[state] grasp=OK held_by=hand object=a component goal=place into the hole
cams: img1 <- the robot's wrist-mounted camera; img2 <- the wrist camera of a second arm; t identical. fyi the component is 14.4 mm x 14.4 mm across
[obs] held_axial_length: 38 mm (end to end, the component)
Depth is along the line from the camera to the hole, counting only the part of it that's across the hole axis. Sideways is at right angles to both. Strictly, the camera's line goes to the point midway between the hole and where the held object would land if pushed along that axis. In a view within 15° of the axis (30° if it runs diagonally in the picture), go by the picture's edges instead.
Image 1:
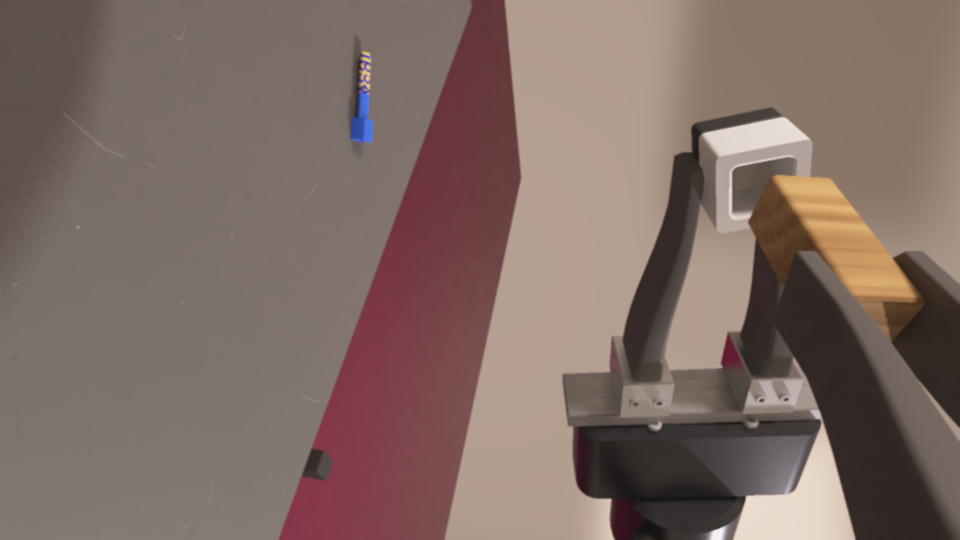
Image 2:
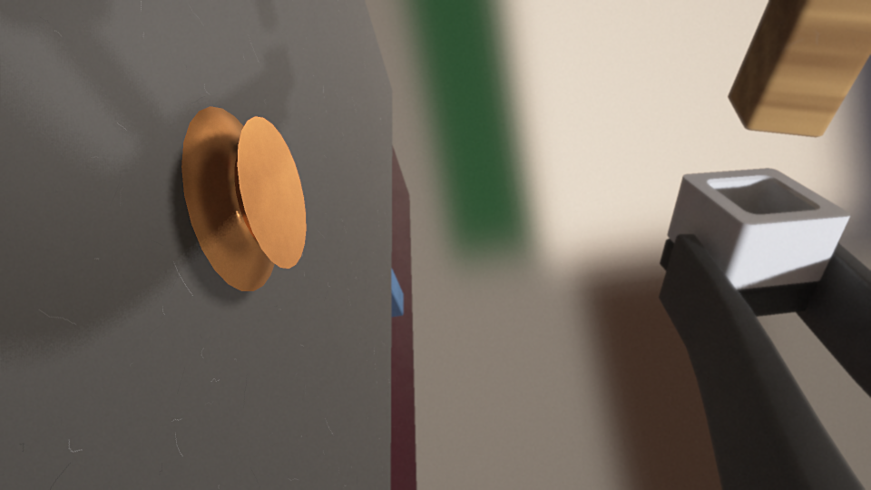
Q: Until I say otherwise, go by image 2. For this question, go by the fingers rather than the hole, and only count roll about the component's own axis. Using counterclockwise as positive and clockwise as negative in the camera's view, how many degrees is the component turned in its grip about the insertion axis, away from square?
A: -6°
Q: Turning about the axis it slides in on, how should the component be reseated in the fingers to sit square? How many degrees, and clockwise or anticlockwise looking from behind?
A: 6 degrees anticlockwise
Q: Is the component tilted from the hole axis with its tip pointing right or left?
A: Left
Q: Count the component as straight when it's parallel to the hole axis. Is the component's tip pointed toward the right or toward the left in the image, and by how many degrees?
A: Toward the left, 7°
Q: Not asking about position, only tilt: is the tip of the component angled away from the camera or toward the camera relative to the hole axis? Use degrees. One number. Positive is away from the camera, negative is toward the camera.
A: 7
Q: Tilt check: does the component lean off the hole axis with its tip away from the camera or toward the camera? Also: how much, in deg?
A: Away, 7°
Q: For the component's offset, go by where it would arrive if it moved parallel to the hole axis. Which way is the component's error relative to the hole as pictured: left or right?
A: Left
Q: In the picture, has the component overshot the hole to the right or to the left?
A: It has overshot to the left.
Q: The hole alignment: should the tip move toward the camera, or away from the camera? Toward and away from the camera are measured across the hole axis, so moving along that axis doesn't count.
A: Toward
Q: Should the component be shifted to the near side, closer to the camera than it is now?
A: Yes
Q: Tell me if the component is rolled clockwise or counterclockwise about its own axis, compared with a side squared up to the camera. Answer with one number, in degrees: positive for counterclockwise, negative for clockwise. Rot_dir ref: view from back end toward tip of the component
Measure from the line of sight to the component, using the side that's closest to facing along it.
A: 26
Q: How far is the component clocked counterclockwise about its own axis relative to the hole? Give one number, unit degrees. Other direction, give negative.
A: -18
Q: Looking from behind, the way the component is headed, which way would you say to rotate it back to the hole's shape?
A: Counterclockwise.
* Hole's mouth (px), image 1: (762, 188)
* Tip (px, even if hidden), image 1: (787, 201)
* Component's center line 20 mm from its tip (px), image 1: (826, 260)
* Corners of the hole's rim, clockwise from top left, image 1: (732, 168), (794, 156), (791, 208), (732, 219)
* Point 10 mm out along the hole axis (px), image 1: (777, 207)
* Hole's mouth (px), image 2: (760, 193)
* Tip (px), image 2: (771, 116)
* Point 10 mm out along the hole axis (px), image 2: (777, 147)
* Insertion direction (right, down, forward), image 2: [0.00, 0.85, 0.53]
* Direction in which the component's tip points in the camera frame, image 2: [-0.03, 0.74, 0.67]
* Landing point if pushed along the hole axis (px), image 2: (748, 184)
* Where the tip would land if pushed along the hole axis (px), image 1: (763, 173)
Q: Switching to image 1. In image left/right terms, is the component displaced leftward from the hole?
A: No
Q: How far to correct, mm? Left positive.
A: 2 mm
